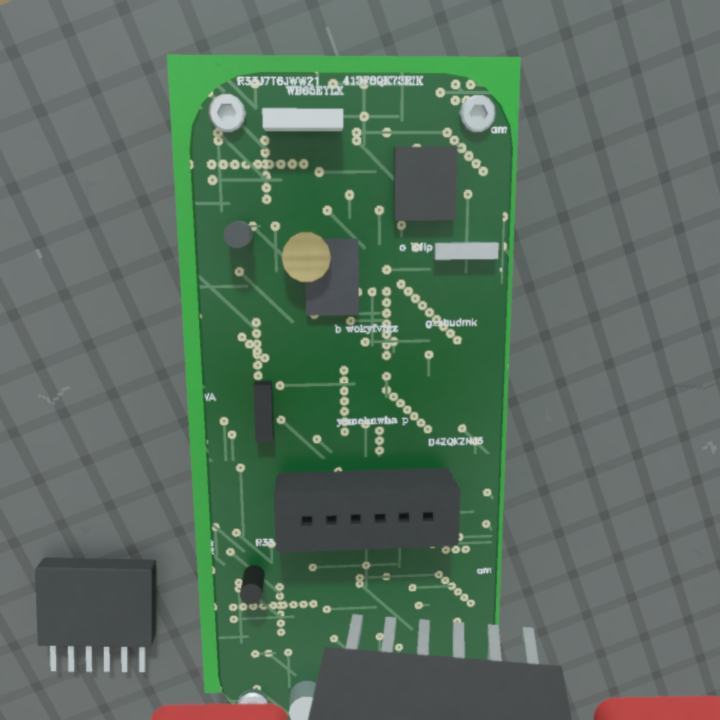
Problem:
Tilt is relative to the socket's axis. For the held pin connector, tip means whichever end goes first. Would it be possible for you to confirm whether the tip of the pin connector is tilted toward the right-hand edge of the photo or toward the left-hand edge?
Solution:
It is tilted toward the right-hand edge.

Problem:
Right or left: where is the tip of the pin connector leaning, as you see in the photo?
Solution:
right

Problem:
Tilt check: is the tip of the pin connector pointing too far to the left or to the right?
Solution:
right

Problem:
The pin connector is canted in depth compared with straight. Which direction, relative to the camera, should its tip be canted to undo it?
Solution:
Away from the camera

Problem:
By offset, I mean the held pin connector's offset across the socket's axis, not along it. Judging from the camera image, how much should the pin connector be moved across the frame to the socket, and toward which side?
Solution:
5.6 mm toward the left

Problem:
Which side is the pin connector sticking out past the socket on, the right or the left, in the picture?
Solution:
right
